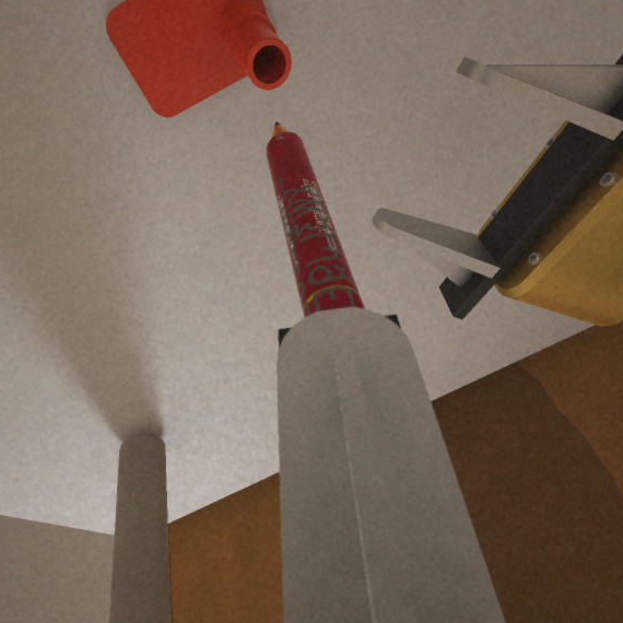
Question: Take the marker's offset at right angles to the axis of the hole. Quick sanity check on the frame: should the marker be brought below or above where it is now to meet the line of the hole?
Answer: Above

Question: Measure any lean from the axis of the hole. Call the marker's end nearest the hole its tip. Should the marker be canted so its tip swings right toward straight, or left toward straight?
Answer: Left

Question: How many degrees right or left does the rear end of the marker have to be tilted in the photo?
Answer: 5° right.

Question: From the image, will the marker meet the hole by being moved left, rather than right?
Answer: No

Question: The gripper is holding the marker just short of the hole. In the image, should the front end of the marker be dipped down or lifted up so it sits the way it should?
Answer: down

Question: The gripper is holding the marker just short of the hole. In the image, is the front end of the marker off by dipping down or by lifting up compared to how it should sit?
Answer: up
